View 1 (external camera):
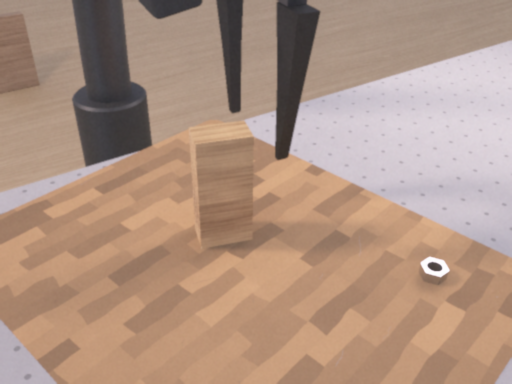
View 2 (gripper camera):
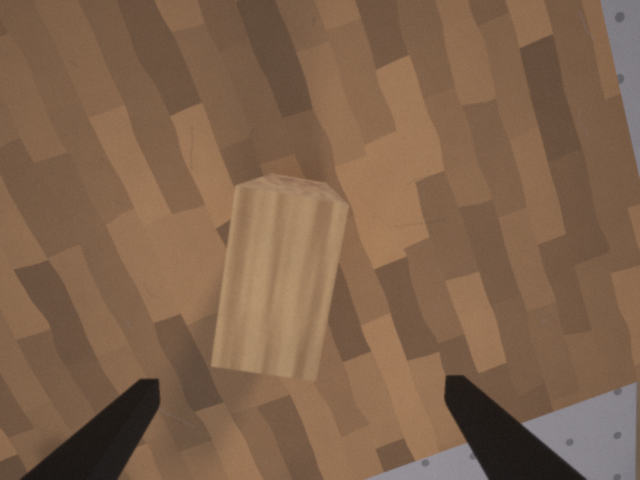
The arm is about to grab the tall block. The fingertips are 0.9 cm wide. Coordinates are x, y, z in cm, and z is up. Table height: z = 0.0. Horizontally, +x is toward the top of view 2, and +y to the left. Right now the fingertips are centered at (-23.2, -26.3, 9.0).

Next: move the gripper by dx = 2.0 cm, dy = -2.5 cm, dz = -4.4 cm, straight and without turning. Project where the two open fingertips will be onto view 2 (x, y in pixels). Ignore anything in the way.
(262, 279) and (473, 279)

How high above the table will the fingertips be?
4.6 cm

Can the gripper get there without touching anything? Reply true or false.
false

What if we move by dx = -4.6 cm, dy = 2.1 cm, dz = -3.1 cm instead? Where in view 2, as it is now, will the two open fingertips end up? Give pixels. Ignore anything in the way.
(139, 457) and (356, 453)
